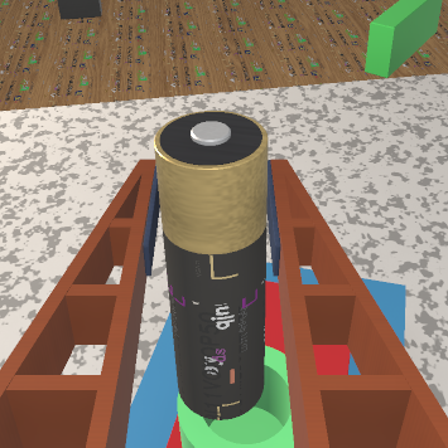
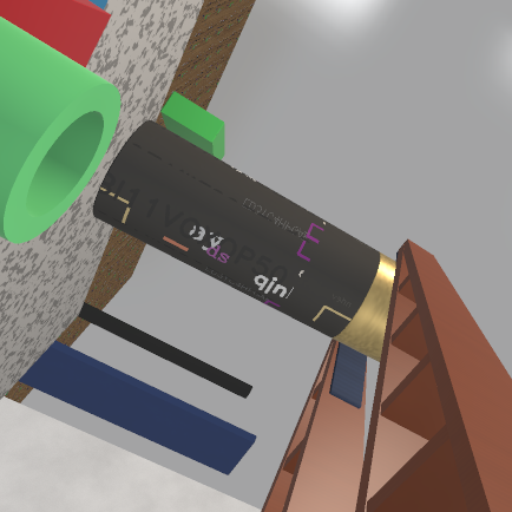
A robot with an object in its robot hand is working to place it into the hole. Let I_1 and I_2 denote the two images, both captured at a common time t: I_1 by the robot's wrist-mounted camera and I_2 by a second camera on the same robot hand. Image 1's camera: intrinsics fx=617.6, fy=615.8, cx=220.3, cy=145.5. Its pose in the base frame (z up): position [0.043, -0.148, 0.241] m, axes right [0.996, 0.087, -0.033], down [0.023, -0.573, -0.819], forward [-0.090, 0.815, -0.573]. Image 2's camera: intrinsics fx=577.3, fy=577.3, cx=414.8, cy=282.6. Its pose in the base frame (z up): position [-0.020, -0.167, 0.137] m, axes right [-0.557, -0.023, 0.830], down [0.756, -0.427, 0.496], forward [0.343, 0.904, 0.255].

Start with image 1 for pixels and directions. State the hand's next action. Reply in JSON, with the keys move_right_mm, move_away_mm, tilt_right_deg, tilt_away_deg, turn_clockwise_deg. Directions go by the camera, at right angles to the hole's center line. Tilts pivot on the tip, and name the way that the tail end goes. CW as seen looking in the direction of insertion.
{"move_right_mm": 6.0, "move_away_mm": 0.9, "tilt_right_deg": 0, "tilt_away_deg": -3, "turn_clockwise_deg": 0}
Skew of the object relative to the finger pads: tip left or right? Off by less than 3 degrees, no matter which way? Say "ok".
ok
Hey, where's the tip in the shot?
[221, 382]
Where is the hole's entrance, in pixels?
[245, 400]
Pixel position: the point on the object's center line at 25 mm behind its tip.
[218, 309]
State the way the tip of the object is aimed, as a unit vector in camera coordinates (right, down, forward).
[0.03, 0.85, 0.53]
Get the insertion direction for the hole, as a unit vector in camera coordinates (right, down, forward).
[0.03, 0.82, 0.57]
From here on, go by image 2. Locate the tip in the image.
[122, 167]
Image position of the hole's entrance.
[67, 164]
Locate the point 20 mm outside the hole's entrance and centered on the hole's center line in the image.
[166, 219]
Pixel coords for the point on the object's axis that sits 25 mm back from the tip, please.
[244, 234]
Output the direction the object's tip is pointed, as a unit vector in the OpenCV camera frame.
[-0.83, -0.47, -0.30]
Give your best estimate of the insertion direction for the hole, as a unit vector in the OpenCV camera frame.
[-0.83, -0.50, -0.26]
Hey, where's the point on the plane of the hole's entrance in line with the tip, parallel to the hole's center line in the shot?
[74, 140]
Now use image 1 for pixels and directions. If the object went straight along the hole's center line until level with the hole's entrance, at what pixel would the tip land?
[222, 404]
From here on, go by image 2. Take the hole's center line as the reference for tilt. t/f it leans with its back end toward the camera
false
